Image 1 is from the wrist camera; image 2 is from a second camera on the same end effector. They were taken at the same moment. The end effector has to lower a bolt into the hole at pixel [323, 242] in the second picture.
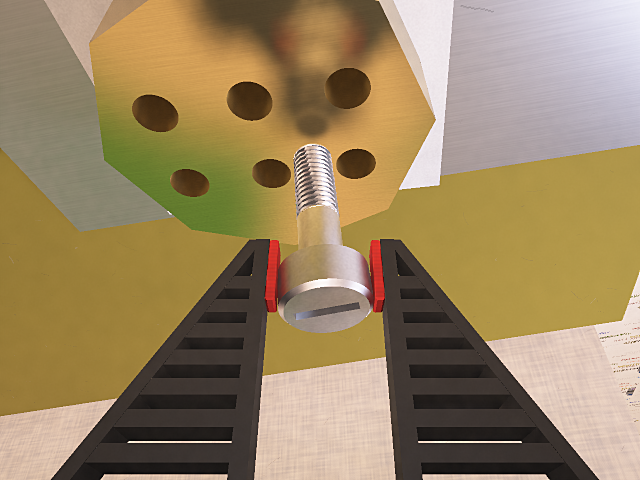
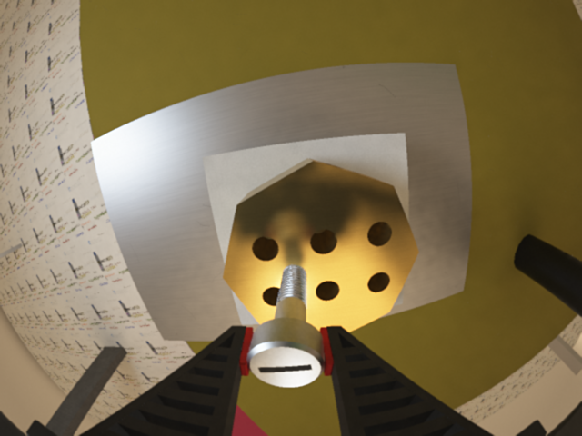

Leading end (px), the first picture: [312, 157]
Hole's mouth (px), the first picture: [271, 174]
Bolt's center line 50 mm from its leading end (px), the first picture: [325, 292]
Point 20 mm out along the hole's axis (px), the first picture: [268, 217]
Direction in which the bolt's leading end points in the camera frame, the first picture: [-0.08, -0.77, 0.63]
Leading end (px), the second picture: [294, 274]
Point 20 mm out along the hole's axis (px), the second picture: [329, 260]
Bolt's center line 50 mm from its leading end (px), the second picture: [286, 355]
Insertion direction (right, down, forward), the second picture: [0.02, -0.26, 0.97]
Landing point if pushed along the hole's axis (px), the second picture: [294, 267]
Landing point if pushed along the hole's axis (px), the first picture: [312, 141]

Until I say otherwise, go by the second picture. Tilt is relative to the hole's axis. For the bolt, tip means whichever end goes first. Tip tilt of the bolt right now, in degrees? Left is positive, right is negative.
-4°

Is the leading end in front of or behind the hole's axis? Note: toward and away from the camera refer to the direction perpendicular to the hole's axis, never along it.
Behind

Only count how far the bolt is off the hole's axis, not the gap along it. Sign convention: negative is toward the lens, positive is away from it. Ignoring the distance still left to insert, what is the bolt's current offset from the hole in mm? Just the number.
11.0

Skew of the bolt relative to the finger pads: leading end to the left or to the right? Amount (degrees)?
Right, 5°

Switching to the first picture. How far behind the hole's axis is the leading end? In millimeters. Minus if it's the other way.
-14.8

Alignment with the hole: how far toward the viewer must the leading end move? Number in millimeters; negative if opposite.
-14.8
